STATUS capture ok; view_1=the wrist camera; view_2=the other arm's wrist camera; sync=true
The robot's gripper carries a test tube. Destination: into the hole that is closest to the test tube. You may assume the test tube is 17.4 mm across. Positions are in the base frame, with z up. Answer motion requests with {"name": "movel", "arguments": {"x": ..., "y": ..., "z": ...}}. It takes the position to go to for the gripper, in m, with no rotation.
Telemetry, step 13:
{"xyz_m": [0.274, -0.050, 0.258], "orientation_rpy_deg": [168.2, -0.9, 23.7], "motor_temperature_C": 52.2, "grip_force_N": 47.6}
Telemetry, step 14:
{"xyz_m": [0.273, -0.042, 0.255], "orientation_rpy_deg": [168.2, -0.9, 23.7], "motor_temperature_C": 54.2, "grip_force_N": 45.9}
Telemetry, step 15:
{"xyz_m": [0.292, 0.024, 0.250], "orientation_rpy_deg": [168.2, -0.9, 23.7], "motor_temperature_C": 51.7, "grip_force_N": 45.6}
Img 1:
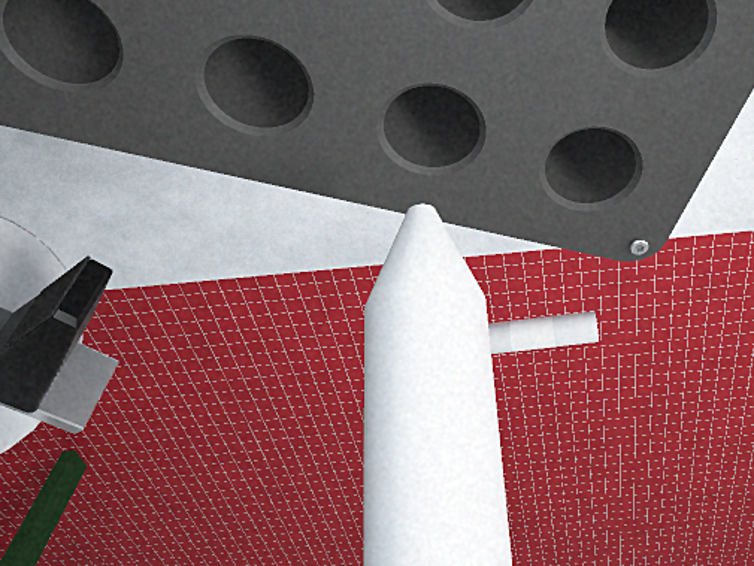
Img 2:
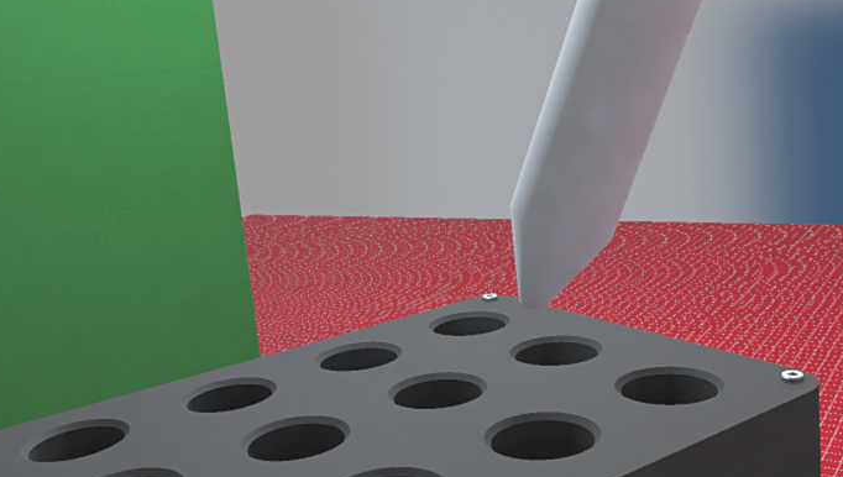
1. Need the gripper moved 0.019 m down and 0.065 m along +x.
{"name": "movel", "arguments": {"x": 0.357, "y": 0.024, "z": 0.231}}
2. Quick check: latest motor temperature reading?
51.7 C
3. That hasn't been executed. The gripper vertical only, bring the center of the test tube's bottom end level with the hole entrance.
{"name": "movel", "arguments": {"x": 0.292, "y": 0.024, "z": 0.226}}
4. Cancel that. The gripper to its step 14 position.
{"name": "movel", "arguments": {"x": 0.273, "y": -0.042, "z": 0.255}}
